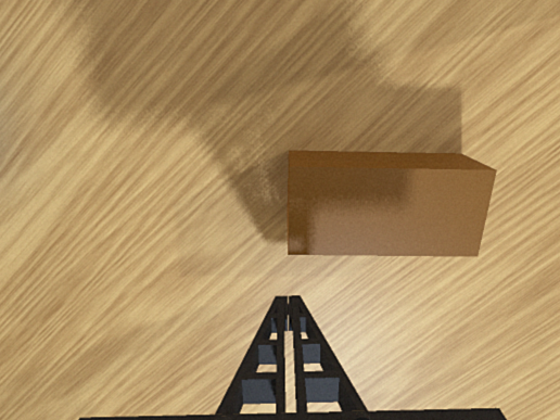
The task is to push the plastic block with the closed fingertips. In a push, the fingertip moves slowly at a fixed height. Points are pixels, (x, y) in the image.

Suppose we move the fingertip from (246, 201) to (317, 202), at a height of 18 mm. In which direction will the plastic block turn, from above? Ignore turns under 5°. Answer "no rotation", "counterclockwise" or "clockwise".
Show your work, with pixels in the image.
In the image, it goes mostly right.
The center of mass is at (379, 201).
The push's line passes through the center of mass.
Pushing right, through the center of mass, slides it with almost no turn.
Answer: no rotation
